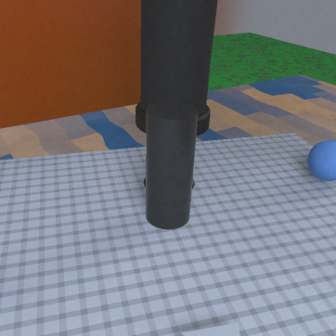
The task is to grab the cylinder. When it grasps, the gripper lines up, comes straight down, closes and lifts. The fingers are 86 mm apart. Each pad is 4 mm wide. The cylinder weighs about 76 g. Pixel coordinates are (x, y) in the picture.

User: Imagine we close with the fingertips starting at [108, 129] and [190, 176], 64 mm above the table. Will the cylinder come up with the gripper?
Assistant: No.
